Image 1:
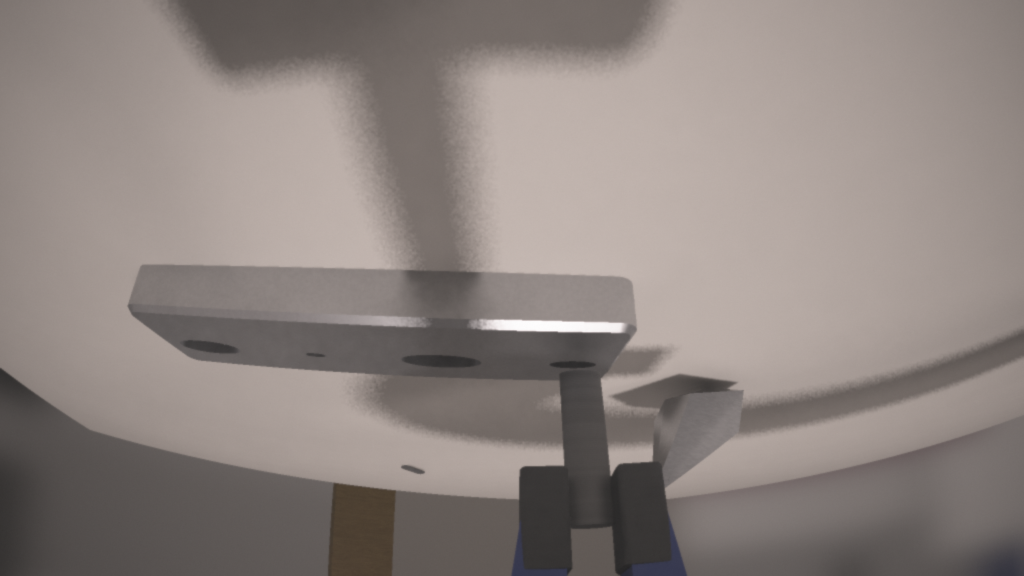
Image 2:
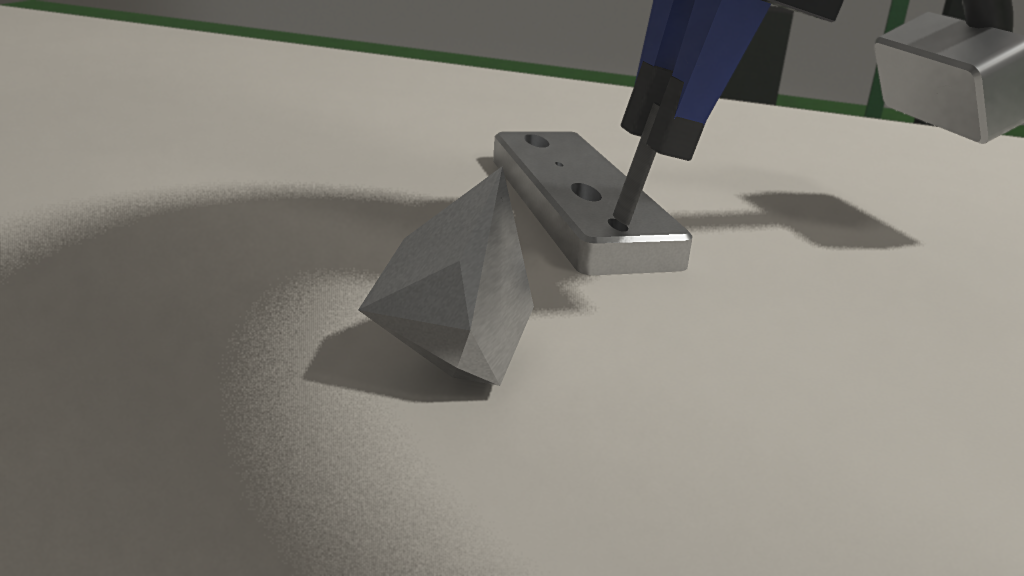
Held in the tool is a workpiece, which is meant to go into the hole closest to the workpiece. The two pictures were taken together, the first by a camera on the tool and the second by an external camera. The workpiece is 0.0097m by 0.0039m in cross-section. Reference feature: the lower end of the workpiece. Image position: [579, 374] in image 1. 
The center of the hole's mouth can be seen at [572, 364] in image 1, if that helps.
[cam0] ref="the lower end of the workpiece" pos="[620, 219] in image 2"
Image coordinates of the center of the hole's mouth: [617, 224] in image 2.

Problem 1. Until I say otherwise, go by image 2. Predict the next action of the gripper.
Tilt the workpiece's rear end 13 deg left and 5 deg toward the camera, pivoting on its tip. Roll it 3 deg clockwise, as seen from its rear end. Shift the workpiece 0.7 mm left and 1.4 mm away from the camera. Then guide it straight in.
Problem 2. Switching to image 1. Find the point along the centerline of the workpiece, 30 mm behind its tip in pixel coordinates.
[589, 498]
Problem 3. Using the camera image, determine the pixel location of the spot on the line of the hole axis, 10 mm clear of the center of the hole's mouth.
[574, 406]
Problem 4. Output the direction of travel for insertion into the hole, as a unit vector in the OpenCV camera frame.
[0.01, -0.89, 0.45]
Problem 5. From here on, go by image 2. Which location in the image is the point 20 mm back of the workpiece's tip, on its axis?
[643, 158]
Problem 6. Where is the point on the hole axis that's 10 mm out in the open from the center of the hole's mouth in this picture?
[621, 194]
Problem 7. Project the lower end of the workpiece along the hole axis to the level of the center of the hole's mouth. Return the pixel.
[620, 226]
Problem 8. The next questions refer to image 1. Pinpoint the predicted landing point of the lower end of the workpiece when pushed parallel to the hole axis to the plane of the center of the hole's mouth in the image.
[579, 364]
